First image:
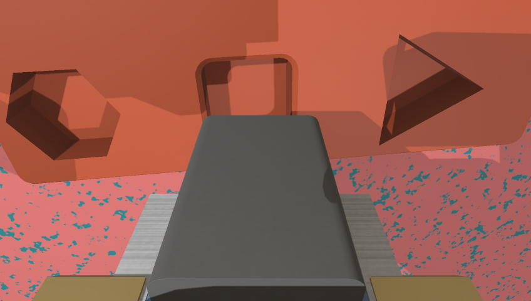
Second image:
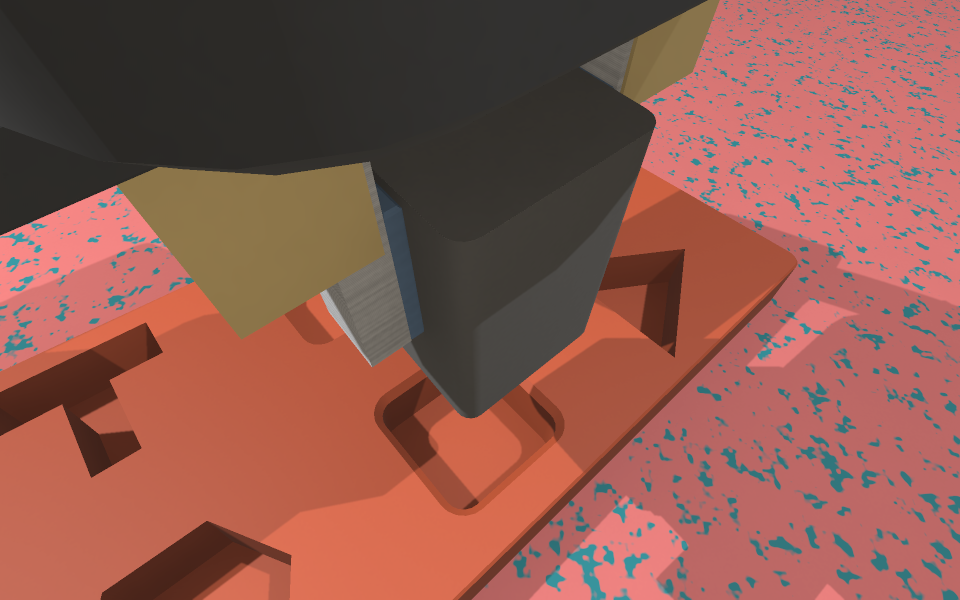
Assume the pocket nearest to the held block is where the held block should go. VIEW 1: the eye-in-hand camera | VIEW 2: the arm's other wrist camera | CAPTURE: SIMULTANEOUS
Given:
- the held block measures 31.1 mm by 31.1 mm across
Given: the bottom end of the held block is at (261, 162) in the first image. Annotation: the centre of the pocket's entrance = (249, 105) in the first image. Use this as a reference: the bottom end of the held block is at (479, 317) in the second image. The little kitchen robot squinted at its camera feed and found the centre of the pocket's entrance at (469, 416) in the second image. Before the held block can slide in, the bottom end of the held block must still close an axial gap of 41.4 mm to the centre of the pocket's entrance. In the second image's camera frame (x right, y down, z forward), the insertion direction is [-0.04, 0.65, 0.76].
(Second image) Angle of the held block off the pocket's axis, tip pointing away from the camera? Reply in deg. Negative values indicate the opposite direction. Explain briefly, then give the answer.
If it were straight, the held block would be seen about 38° from end-on
It's seen about 32° from end-on
Its back end leans 38 - 32 = 6° closer to the camera, so its tip points farther from the camera
Answer: +6
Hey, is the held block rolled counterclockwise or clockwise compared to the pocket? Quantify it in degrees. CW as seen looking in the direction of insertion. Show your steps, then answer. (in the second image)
Across its tip, its midline runs from (415, 363) to (537, 277)
Matched to the pocket, that would run from (417, 364) to (535, 276)
So it's rolled about 2° clockwise
Answer: Clockwise, 2 degrees
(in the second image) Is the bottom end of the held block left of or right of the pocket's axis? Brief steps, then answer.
Tip at (479, 317), pocket at (469, 416)
Gap along the axis ≈ 41.4 mm
Pushed straight in, it lands at (473, 415)
Its miss has a component of 3.9 px right
Scale that way ≈ 3.83 px/mm
Offset = 3.9 / 3.83 = 1.0 mm
Answer: Right
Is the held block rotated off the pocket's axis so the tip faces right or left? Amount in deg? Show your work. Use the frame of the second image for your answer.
Tip at (479, 317)
30 mm back along its center line: (479, 210)
If it were straight, that would be at (488, 195)
The difference has a component of 7.3 px left
At about 6.68 px/mm, that's 7.3 / 6.68 = 1.1 mm
Its back end leans asin(1.1 / 30) = 2° that way, so its tip points right
Answer: Right, 2 degrees
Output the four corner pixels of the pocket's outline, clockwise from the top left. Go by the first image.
(198, 64), (293, 58), (292, 139), (210, 146)
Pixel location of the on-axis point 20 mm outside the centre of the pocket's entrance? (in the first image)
(252, 127)
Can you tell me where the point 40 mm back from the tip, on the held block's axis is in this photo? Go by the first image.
(258, 293)
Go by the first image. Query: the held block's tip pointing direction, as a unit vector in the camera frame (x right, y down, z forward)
[0.00, -0.57, 0.82]
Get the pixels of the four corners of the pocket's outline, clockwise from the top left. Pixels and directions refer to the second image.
(374, 409), (475, 338), (565, 423), (461, 516)
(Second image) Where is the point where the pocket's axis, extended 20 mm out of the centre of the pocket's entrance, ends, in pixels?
(471, 375)
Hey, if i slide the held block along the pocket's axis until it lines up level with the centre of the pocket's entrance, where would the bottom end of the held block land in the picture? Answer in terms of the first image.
(251, 106)
